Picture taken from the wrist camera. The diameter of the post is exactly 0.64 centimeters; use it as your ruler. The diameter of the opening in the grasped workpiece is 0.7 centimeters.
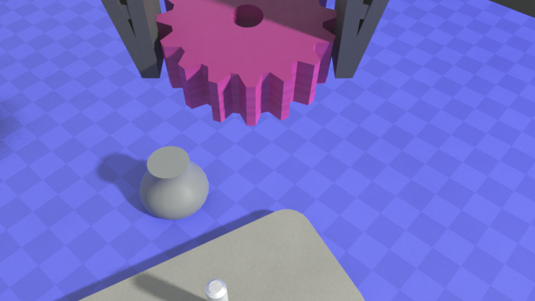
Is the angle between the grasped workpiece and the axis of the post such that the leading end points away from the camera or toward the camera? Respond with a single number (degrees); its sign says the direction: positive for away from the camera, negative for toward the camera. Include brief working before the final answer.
Leading end at (248, 58)
10 mm back along its center line: (247, 27)
If it were straight, that would be at (246, 22)
The difference has a component of 4.7 px toward the camera
At about 2.63 px/mm, that's 4.7 / 2.63 = 1.8 mm
Its rear end leans asin(1.8 / 10) = 10° that way, so its leading end points away from the camera
So: +10
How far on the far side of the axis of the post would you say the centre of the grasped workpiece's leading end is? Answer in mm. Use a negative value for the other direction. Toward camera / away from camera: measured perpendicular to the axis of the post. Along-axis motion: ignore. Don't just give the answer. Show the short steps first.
Leading end at (248, 58), post at (215, 286)
Gap along the axis ≈ 63.0 mm
Pushed straight on, it lands at (253, 209)
Its miss has a component of 72.4 px away from the camera
Scale that way ≈ 2.75 px/mm
Offset = 72.4 / 2.75 = 26.3 mm
So: +26.3
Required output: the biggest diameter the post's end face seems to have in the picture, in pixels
14 px
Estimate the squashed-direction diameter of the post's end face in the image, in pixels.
12 px
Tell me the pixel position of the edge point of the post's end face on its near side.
(215, 293)
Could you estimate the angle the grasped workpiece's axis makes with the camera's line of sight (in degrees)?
42 degrees
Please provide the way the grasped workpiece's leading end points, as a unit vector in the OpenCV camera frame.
[-0.01, 0.51, 0.86]
